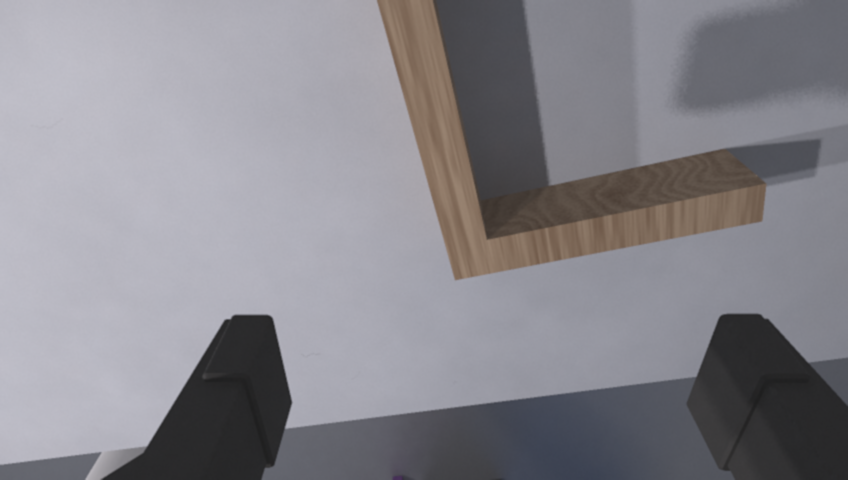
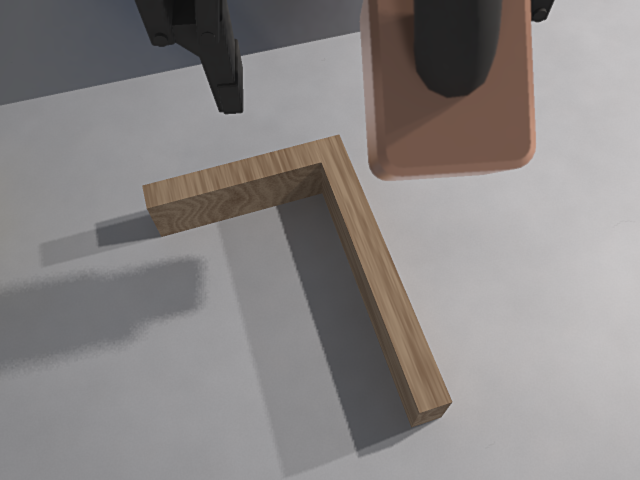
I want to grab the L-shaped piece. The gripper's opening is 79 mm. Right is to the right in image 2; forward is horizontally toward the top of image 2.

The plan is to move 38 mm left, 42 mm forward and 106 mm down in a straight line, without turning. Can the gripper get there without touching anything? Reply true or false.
false
